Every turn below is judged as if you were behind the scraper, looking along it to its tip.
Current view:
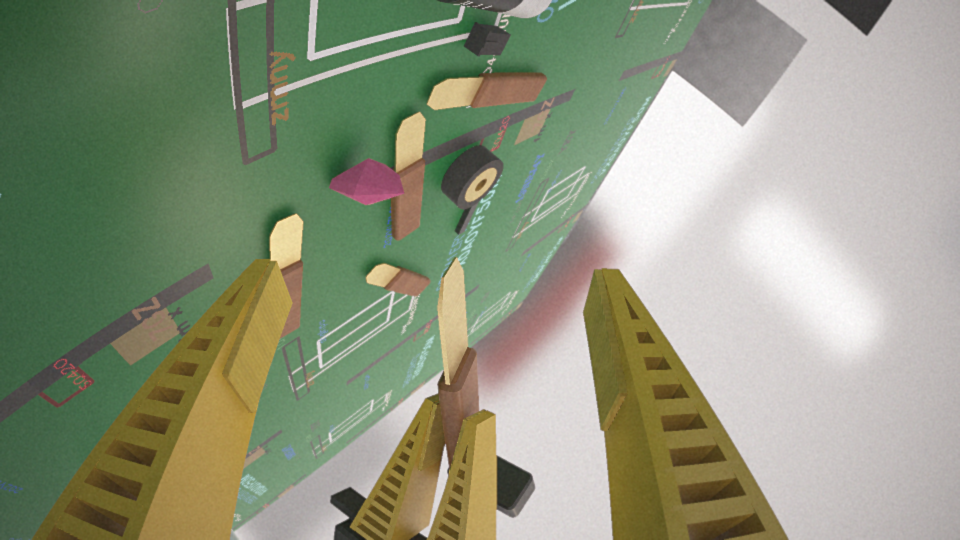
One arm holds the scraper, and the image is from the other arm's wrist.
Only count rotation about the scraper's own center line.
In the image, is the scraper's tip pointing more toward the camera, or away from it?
Toward
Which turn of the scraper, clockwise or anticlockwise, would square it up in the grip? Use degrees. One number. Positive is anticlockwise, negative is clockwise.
18
